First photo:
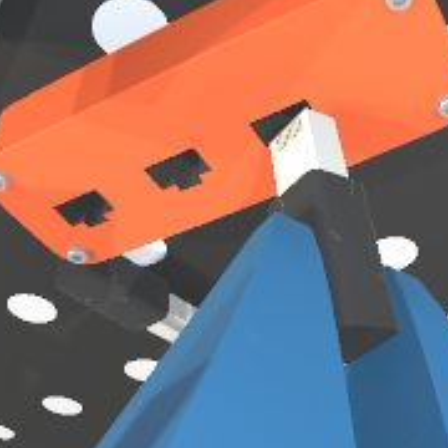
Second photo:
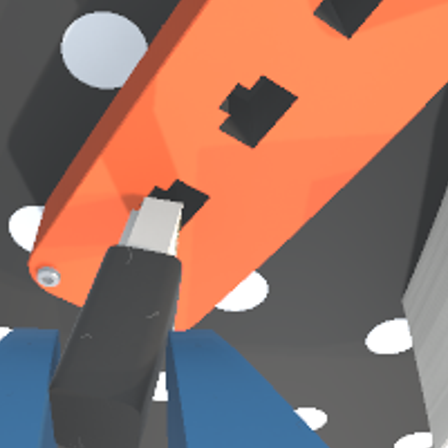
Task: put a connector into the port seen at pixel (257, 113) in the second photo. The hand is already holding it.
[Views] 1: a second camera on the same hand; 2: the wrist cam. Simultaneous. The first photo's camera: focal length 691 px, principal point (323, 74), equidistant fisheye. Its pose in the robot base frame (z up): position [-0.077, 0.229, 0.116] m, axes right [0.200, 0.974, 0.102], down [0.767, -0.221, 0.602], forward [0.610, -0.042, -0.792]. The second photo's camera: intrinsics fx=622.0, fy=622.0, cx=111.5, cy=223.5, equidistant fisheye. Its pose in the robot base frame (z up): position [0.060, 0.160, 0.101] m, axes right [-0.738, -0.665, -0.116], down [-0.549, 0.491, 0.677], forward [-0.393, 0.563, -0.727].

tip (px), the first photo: (301, 130)
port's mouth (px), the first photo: (177, 169)
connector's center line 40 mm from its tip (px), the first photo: (341, 325)
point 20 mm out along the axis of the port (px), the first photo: (171, 247)
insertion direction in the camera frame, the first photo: [-0.10, -0.60, 0.79]
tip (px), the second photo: (161, 225)
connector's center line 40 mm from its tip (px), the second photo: (100, 405)
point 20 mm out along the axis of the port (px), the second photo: (267, 194)
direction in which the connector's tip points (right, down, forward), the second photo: [0.26, -0.60, 0.76]
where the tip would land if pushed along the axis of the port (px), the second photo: (162, 216)
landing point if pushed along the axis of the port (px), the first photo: (300, 122)
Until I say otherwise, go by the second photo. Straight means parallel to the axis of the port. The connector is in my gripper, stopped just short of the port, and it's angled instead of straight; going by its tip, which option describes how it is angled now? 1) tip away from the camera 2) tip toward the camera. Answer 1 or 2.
1
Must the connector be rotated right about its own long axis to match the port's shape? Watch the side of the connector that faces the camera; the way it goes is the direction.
yes
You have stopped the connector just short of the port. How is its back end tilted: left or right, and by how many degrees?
Left, 8°
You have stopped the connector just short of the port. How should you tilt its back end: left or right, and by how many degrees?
Right, 8°
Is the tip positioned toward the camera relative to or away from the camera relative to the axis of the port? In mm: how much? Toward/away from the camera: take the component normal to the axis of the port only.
away, 22 mm
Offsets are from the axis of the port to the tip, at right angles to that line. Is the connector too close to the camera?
No.
